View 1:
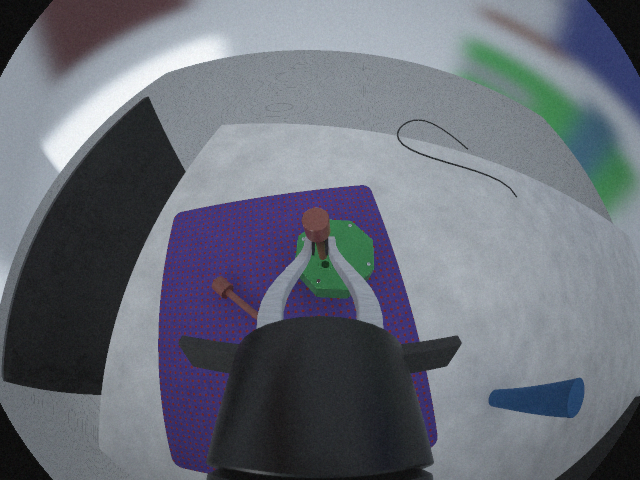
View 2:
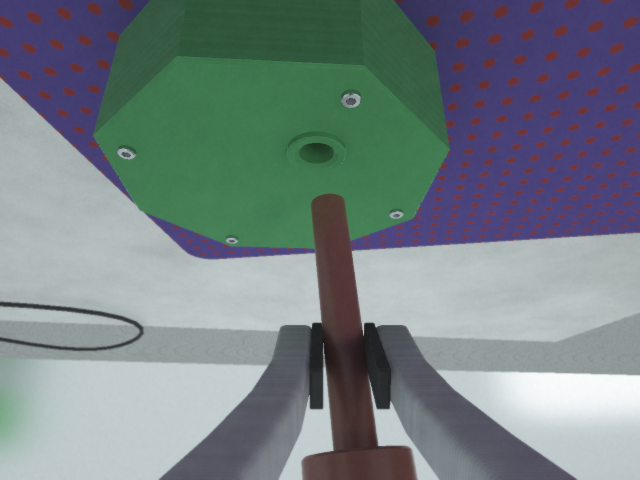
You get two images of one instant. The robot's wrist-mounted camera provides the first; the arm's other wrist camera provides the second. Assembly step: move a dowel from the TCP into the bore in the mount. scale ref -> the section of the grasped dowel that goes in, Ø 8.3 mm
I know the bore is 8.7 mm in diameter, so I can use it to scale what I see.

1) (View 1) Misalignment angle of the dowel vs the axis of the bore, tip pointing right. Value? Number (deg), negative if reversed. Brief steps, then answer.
Tip at [322, 256]
50 mm back along its center line: [318, 233]
If it were straight, that would be at [323, 229]
The difference has a component of 5.1 px left
At about 1.22 px/mm, that's 5.1 / 1.22 = 4.2 mm
Its tail end leans asin(4.2 / 50) = 5° that way, so its tip points right
So: 5

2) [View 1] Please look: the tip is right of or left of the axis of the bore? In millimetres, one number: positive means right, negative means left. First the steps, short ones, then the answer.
Tip at [322, 256], bore at [325, 264]
Gap along the axis ≈ 11.0 mm
Pushed straight in, it lands at [322, 260]
Its miss has a component of 2.8 px left
Scale that way ≈ 0.95 px/mm
Offset = 2.8 / 0.95 = 2.9 mm
So: -2.9

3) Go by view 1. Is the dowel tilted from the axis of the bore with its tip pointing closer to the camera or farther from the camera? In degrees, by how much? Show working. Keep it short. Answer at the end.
Tip at [322, 256]
50 mm back along its center line: [318, 233]
If it were straight, that would be at [323, 229]
The difference has a component of 4.4 px closer to the camera
At about 1.04 px/mm, that's 4.4 / 1.04 = 4.2 mm
Its tail end leans asin(4.2 / 50) = 5° that way, so its tip points farther from the camera
So: 5° farther

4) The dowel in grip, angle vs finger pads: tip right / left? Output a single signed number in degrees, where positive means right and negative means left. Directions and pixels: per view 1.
5

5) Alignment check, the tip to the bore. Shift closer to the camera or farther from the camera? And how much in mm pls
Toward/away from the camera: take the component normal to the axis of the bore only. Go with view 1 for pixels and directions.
3.8 mm closer

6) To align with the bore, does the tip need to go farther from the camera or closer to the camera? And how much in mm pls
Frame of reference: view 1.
3.8 mm closer
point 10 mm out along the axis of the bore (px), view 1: [325, 260]
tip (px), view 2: [327, 203]
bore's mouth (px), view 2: [316, 156]
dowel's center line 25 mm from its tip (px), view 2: [338, 300]
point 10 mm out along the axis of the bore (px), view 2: [316, 191]
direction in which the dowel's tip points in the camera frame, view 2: [-0.09, -0.86, 0.50]
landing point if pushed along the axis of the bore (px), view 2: [327, 165]
